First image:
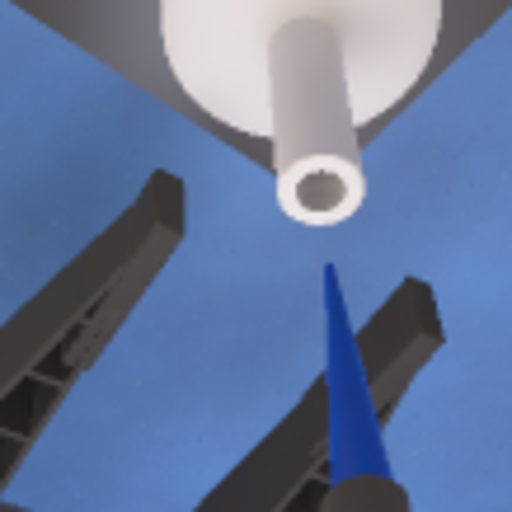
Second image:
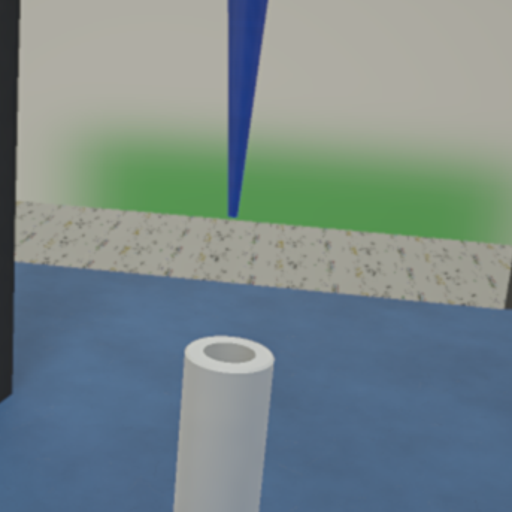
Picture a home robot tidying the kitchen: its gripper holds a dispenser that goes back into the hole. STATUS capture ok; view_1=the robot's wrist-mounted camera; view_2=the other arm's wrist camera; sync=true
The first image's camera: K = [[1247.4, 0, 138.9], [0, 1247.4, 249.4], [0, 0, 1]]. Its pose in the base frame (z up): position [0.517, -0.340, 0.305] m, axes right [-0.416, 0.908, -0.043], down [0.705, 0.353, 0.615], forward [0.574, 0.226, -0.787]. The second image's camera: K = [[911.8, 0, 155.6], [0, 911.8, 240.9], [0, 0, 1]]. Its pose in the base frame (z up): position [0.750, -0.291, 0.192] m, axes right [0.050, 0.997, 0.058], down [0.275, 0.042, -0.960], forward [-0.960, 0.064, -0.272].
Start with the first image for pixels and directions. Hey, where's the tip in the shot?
(329, 267)

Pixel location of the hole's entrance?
(321, 191)

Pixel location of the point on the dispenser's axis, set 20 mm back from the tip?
(342, 354)

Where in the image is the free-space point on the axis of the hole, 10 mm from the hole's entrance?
(325, 228)

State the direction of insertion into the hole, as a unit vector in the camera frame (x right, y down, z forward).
[0.04, -0.62, 0.79]

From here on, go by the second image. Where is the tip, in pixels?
(232, 216)

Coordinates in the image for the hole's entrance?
(229, 352)

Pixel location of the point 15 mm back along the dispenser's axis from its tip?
(239, 119)

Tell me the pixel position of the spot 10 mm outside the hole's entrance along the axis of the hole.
(234, 293)

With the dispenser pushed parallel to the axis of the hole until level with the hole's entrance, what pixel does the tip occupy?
(221, 349)

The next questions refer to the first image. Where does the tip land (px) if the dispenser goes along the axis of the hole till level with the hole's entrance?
(319, 183)

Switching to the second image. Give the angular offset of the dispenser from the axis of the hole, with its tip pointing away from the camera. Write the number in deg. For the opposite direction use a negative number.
-2

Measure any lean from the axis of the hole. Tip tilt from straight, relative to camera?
2° toward the camera.

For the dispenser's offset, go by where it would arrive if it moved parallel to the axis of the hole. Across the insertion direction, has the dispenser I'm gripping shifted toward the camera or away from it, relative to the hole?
It has shifted away from the camera.

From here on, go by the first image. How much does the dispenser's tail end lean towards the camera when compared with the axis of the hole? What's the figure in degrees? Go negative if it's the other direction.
+2

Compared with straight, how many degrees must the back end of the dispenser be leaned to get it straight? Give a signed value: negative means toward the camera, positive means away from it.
+2°
